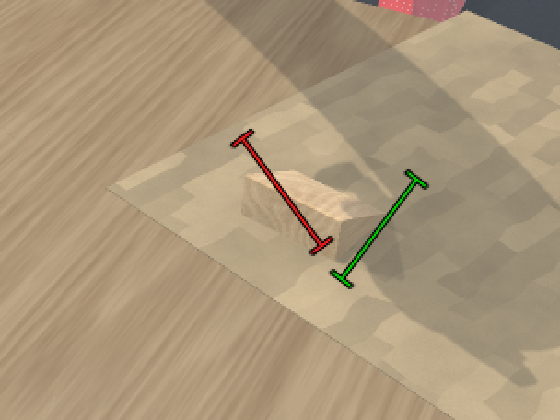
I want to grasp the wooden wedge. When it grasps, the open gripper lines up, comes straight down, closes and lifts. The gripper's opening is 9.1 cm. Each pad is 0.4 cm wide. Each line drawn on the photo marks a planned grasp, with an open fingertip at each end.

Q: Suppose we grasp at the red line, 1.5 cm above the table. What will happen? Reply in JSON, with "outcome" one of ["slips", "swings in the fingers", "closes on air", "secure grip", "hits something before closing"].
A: {"outcome": "slips"}
